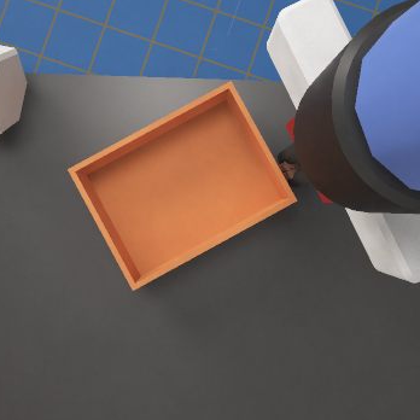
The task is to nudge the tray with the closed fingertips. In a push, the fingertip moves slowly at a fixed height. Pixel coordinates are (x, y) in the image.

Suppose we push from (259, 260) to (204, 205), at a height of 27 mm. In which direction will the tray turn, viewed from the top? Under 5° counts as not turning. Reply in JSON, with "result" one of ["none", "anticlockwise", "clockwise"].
{"result": "none"}
